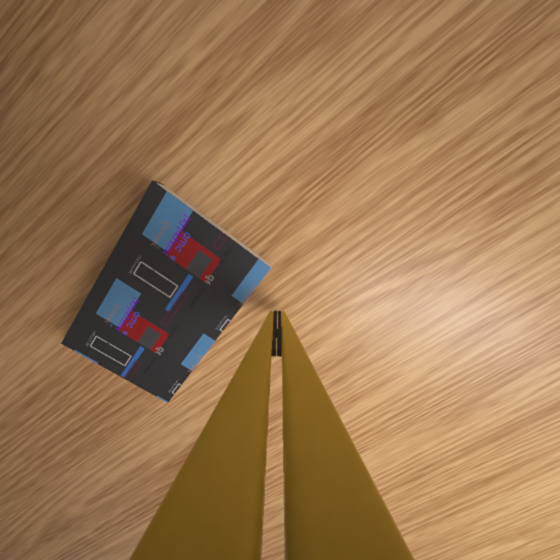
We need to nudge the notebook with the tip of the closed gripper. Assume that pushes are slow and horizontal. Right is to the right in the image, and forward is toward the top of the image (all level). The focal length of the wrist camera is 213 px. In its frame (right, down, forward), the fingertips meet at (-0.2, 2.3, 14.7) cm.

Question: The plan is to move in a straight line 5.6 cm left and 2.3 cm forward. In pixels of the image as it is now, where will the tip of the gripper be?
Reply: (192, 281)

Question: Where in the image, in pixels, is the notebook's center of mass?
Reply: (165, 304)

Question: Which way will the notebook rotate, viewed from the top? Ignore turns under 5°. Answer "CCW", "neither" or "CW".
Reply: CCW
